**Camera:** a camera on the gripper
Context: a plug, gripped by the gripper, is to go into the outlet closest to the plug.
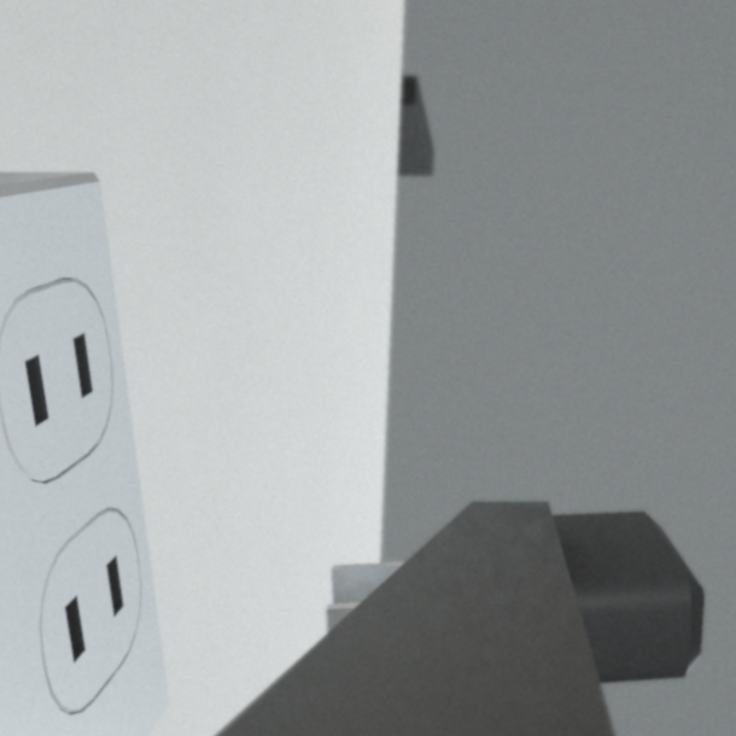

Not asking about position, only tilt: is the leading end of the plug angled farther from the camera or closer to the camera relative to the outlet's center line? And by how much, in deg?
9° closer
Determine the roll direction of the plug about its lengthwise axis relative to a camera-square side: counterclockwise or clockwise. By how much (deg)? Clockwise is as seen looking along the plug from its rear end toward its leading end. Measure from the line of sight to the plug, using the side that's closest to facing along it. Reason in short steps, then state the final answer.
Across its leading end, its midline runs from (327, 586) to (329, 627)
Square to the camera, that would run from (328, 583) to (329, 630)
So it's rolled about 26° counterclockwise
Answer: 26° counterclockwise
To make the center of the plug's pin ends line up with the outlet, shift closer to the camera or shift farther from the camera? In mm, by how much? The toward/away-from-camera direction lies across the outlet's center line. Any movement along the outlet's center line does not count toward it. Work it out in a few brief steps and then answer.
Leading end at (328, 607), outlet at (96, 606)
Gap along the axis ≈ 32.6 mm
Pushed straight in, it lands at (91, 608)
Its miss has a component of 5.1 px closer to the camera
Scale that way ≈ 3.27 px/mm
Offset = 5.1 / 3.27 = 1.6 mm
Answer: 1.6 mm farther
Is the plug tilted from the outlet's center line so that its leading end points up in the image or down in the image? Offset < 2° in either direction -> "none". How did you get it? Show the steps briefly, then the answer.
Leading end at (328, 607)
30 mm back along its center line: (544, 595)
If it were straight, that would be at (546, 606)
The difference has a component of 11.0 px up in the image
At about 7.24 px/mm, that's 11.0 / 7.24 = 1.5 mm
Its rear end leans asin(1.5 / 30) = 3° that way, so its leading end points down in the image
Answer: Down
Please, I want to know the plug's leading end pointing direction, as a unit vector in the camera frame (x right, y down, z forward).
[-0.99, 0.03, -0.17]
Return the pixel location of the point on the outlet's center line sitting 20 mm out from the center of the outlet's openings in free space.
(240, 606)
